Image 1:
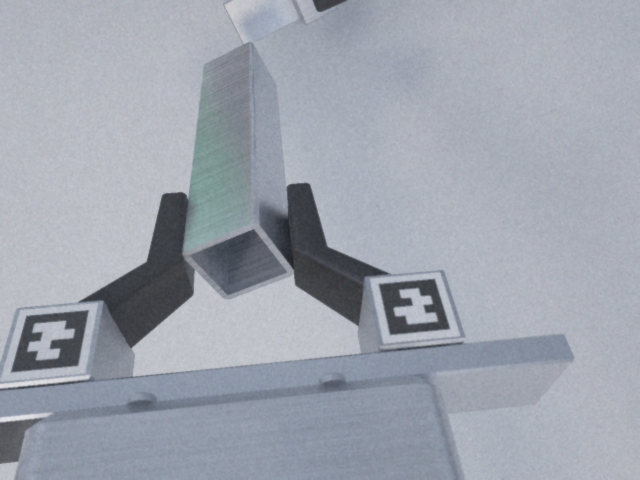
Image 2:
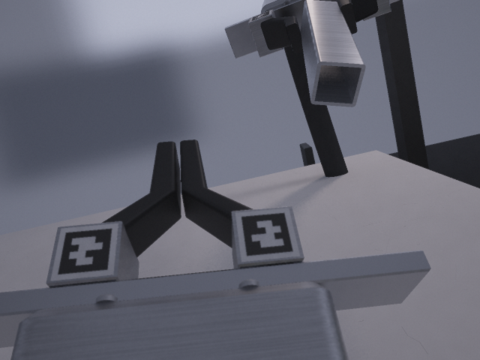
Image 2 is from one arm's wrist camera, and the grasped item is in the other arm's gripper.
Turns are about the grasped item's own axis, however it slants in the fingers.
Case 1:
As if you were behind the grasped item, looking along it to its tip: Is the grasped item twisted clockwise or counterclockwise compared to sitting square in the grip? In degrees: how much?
counterclockwise, 24°
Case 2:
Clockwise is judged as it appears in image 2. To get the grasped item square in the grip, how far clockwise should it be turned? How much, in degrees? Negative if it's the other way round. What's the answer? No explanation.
-24
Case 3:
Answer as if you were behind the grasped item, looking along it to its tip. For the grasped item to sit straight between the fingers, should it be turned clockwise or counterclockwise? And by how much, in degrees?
clockwise, 24°
